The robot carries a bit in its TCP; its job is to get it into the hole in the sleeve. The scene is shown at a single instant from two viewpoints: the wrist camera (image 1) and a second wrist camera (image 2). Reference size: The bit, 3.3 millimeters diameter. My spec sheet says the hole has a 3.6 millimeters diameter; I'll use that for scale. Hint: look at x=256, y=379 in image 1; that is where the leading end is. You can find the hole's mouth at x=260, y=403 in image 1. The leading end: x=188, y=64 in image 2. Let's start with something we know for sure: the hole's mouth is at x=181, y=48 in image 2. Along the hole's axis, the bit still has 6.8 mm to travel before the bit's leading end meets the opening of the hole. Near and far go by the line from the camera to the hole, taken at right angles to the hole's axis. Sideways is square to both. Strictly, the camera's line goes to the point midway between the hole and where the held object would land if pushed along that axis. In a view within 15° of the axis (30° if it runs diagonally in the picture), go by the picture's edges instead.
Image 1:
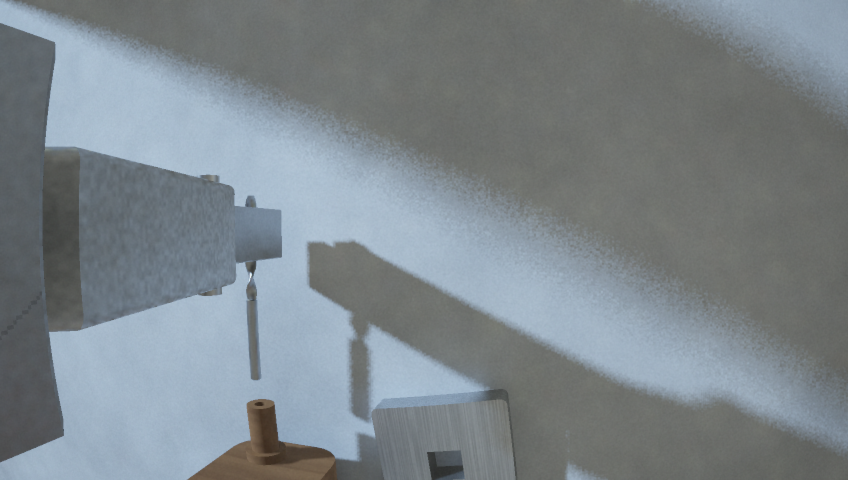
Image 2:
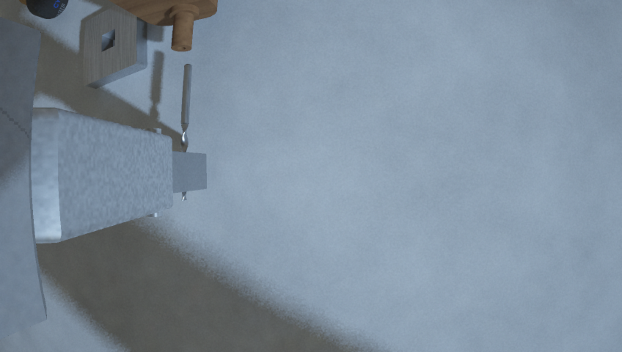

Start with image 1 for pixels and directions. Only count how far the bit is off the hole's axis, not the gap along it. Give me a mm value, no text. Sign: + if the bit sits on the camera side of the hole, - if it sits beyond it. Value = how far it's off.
-3.5
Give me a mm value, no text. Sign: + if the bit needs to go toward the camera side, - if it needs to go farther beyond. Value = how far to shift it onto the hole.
3.5
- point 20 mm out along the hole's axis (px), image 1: x=254, y=339
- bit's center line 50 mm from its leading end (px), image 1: x=250, y=211
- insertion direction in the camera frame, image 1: [0.02, 1.00, 0.02]
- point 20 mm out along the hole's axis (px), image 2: x=178, y=95
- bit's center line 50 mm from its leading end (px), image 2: x=184, y=188
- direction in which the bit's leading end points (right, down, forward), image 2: [0.01, -1.00, -0.02]
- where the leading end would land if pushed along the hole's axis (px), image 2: x=189, y=49
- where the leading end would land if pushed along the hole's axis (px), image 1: x=258, y=400
